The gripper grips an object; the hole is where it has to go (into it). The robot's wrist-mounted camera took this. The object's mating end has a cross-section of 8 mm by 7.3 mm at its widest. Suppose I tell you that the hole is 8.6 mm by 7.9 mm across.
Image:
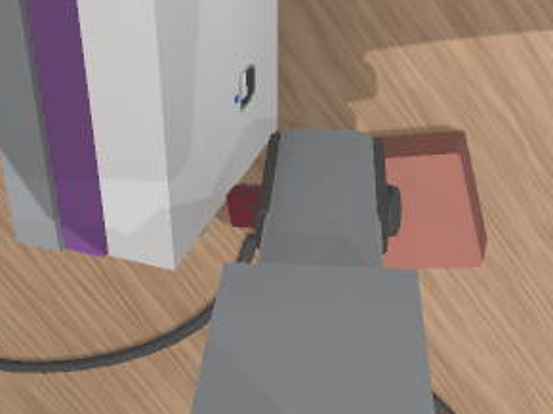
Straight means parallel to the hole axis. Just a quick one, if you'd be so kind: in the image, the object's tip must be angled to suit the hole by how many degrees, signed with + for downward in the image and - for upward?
-8°
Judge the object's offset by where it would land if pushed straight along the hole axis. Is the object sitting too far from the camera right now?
No
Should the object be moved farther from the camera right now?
Yes
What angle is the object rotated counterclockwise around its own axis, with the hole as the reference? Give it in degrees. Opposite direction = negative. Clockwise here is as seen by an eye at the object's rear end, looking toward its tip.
-2
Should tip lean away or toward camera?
toward
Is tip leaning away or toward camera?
away
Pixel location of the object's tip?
x=234, y=202
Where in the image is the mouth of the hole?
x=247, y=85
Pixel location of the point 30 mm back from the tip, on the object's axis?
x=363, y=209
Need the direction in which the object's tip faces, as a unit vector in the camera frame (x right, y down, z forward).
[-0.96, 0.00, 0.29]
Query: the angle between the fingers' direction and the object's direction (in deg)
74°
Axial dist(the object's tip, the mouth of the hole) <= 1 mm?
no
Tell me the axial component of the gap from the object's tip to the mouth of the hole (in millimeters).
4.2 mm
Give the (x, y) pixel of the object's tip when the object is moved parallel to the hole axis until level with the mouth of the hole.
x=217, y=198
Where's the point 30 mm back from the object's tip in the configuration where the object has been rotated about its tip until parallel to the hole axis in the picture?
x=364, y=230
